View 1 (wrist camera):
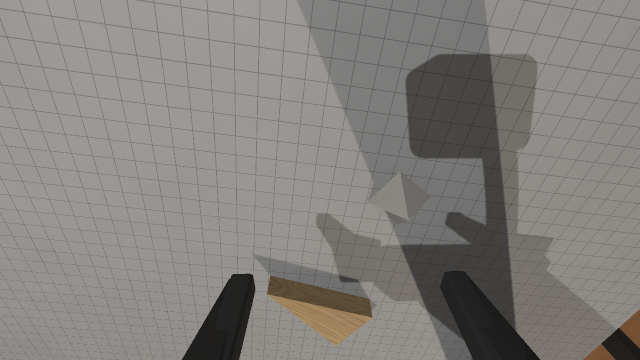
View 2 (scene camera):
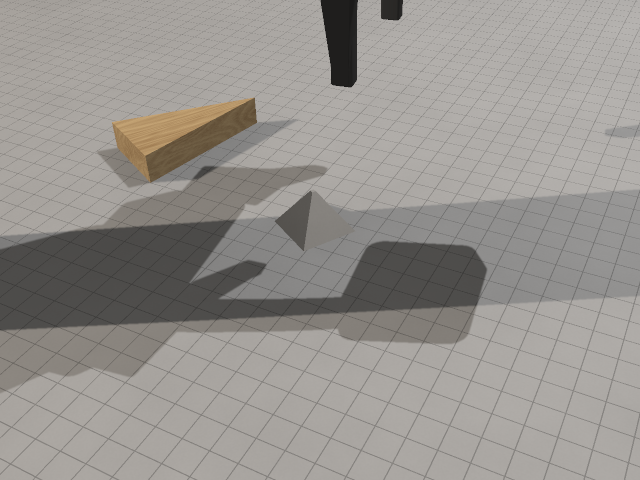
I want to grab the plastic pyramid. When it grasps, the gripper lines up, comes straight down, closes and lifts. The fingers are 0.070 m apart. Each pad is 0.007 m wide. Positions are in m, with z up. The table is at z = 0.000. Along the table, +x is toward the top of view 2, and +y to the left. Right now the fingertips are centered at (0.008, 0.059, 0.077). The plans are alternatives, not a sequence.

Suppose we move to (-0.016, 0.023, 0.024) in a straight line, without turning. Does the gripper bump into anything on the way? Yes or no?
No

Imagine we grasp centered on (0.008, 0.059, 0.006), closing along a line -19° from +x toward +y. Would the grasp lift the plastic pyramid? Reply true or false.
false

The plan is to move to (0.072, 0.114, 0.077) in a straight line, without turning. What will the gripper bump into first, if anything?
Nothing
